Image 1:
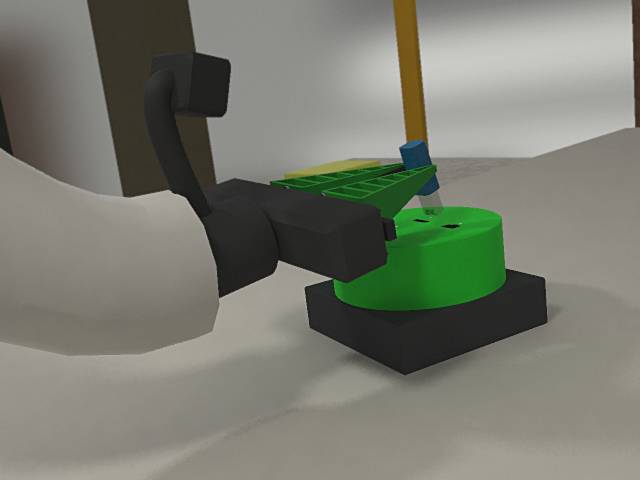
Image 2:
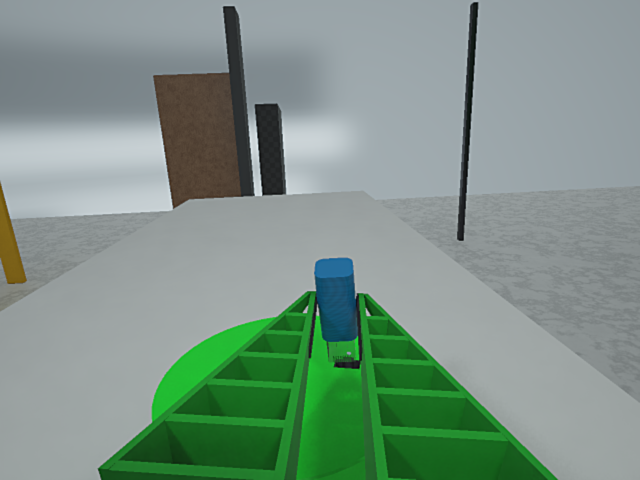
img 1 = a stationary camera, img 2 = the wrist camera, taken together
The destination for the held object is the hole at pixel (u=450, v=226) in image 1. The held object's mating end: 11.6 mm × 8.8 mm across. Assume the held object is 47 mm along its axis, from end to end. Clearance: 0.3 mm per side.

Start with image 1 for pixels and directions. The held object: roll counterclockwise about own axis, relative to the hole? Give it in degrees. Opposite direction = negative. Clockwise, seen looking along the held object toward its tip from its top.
7

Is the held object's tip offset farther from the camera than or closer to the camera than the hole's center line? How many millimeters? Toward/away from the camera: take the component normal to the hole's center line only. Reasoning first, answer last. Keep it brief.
Image 1: tip at (434, 212), hole at (450, 226)
Image 2: tip at (342, 356), hole at (347, 363)
Let g be the gap along the axis, d the offset away from image 1's camera, and s the offset to the right in image 1
s ≈ -9.4 mm
In image 1 it looks 9.5 mm out along the axis: 0.98 g + 0.22 d = 9.5
In image 2 it looks -2.0 mm across the axis (right is positive): -0.71 d + 0.71 s = -2.0
Solving: g = 11.2 mm, d = -6.6 mm
=> Closer, 6.6 mm

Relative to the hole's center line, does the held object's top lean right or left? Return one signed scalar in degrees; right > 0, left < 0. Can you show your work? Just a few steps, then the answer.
Tip at (434, 212)
30 mm back along its center line: (419, 169)
If it were straight, that would be at (430, 165)
The difference has a component of 10.3 px left
At about 1.63 px/mm, that's 10.3 / 1.63 = 6.3 mm
Its top leans asin(6.3 / 30) = 12° that way, so its tip points right
=> -12

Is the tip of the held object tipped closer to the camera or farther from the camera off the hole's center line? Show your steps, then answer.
If it were straight, the held object would be seen about 78° from end-on
It's seen about 70° from end-on
Its top leans 78 - 70 = 8° closer to the camera, so its tip points farther from the camera
=> Farther
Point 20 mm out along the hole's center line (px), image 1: (447, 195)
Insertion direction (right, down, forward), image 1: [0.12, 0.97, 0.22]
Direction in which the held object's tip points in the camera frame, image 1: [0.35, 0.88, 0.32]
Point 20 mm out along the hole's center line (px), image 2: (346, 325)
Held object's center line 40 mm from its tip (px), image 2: (335, 282)
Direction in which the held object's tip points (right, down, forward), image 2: [0.10, 0.86, 0.50]
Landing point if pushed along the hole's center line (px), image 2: (343, 378)
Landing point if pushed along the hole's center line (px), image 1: (435, 230)

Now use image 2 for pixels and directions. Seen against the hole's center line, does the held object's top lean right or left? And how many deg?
Left, 3 degrees

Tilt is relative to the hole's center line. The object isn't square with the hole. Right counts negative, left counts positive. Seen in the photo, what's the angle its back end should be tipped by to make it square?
-3°

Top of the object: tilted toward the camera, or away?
Toward
